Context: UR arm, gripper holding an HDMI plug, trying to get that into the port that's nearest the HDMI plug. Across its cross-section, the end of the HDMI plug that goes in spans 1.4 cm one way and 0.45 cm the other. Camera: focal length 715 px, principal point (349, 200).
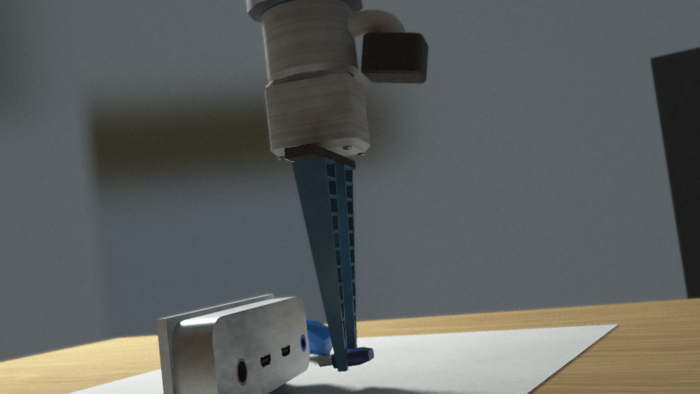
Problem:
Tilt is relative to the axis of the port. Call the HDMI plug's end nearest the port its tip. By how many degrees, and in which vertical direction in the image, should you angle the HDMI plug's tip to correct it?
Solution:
3° up
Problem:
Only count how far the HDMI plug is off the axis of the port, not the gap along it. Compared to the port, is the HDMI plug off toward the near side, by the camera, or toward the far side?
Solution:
Toward the far side, 7.5 mm.
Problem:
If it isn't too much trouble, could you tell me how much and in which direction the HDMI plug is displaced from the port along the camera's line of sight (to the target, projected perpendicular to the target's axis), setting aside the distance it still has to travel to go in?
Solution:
7.5 mm away from the camera
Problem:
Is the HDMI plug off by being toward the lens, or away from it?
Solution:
Away from the lens, 7.5 mm.
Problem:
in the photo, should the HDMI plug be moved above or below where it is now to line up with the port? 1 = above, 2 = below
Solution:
1
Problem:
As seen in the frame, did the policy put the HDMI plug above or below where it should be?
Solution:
Below
